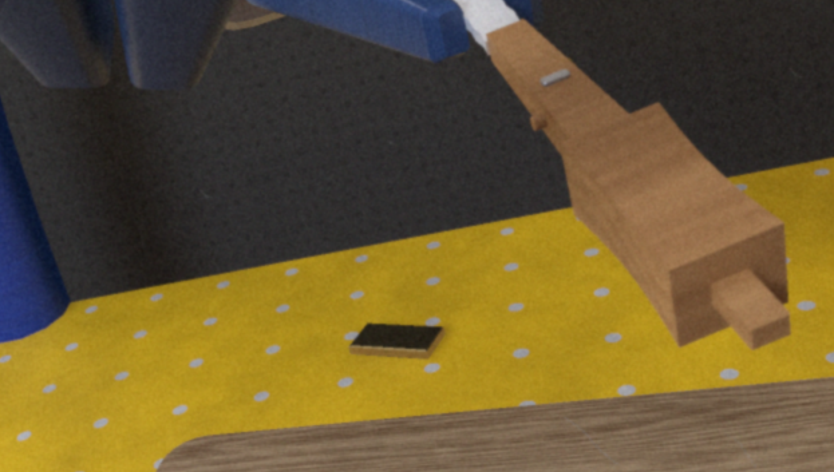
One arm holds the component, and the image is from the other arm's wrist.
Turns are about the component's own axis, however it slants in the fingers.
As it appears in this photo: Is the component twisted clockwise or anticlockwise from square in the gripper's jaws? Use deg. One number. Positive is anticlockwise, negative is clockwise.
5

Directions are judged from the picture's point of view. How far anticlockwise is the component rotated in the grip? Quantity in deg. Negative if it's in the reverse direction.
5

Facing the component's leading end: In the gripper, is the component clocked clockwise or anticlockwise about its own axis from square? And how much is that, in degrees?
5° anticlockwise
